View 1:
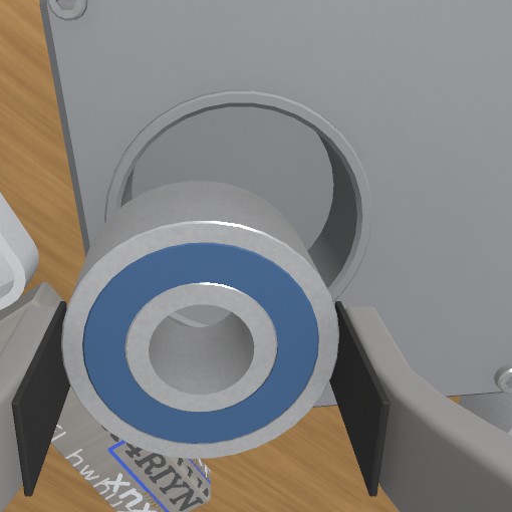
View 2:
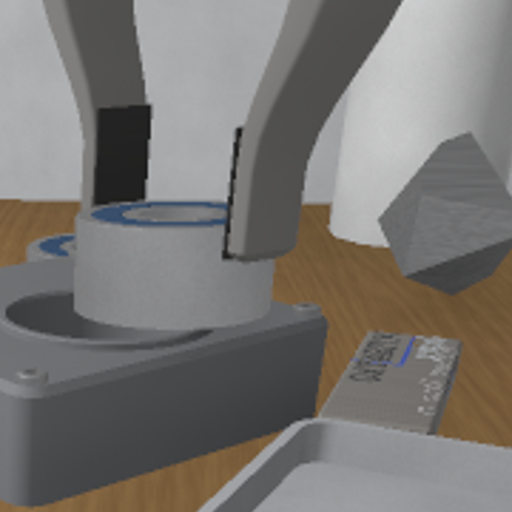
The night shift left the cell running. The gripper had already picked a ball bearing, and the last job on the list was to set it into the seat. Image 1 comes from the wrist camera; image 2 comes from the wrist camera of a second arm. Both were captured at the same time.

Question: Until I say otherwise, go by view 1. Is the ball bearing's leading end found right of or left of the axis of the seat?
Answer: left
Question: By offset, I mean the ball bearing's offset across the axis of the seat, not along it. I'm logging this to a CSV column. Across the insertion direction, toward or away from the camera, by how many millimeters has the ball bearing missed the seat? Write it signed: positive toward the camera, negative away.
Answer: -12.1
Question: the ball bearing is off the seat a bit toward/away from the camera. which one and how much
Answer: away, 12.1 mm
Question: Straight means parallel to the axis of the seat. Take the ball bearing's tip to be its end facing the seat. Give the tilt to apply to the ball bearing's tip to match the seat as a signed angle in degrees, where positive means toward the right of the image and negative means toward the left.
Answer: +2.2°
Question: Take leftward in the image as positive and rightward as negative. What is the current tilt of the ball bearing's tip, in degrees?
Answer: 2.2°
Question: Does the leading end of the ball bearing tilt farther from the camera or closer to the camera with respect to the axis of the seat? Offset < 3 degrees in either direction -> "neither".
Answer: neither
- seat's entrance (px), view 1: [238, 227]
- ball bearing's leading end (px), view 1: [197, 289]
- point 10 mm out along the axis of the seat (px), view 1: [242, 248]
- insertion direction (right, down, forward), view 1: [0.00, -0.34, 0.94]
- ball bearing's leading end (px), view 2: [170, 307]
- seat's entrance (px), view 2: [105, 312]
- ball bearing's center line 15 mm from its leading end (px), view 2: [174, 239]
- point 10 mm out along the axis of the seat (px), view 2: [108, 267]
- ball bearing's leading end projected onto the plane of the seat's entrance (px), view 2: [170, 311]
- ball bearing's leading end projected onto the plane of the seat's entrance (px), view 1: [197, 287]
